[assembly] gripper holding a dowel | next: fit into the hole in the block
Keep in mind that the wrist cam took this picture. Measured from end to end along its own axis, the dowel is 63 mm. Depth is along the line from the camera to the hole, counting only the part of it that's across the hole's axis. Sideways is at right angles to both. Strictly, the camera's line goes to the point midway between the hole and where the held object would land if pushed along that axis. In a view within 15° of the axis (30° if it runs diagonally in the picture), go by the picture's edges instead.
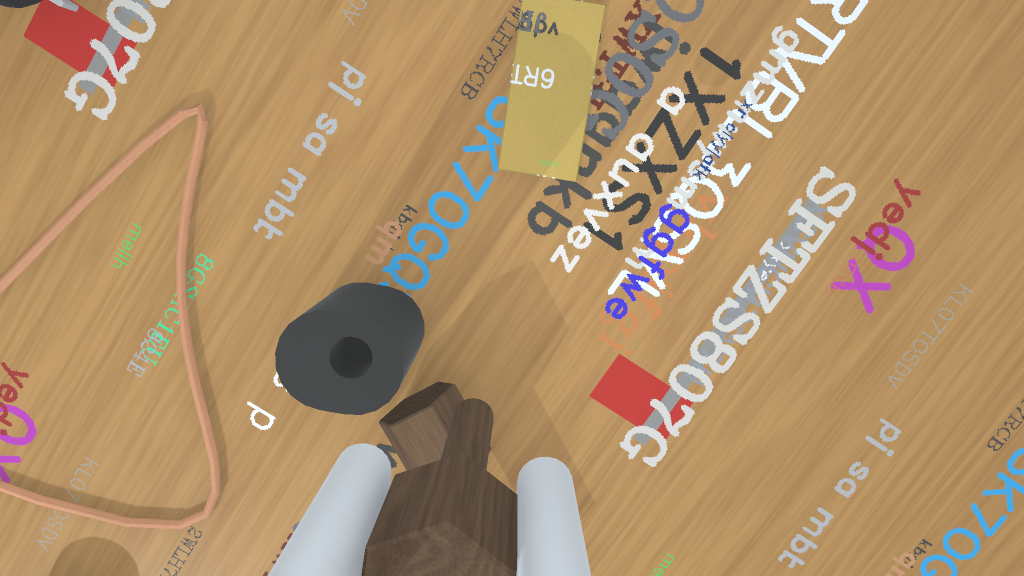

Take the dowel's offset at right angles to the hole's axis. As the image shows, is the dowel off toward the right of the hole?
Yes
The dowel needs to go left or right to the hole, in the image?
Left
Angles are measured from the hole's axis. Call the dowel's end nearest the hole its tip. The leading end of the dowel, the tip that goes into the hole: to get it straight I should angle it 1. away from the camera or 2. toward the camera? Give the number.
1
